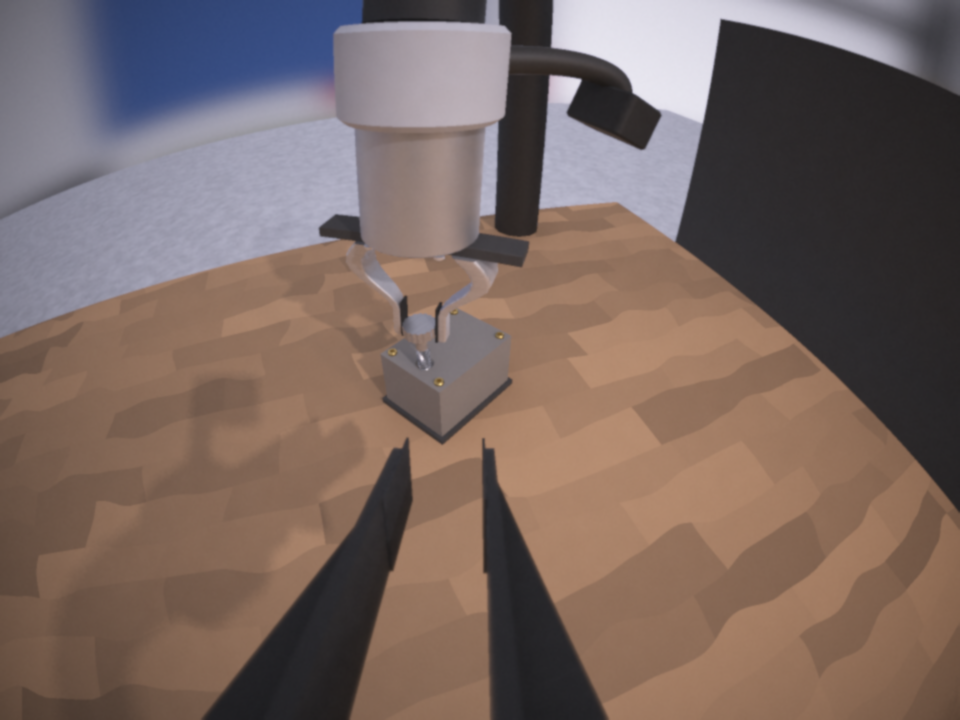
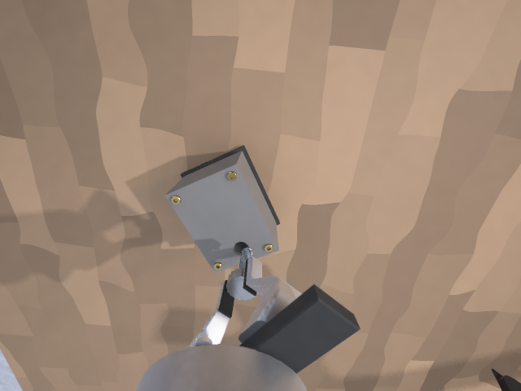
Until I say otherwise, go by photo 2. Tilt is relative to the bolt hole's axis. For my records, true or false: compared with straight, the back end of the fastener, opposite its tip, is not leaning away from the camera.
False
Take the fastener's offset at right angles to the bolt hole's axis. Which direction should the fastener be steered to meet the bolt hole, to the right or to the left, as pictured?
It should be steered to the left.
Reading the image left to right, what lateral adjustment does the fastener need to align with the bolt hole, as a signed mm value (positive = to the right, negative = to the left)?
-4.5 mm
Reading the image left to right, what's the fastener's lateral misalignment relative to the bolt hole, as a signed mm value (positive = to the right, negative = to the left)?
+4.5 mm
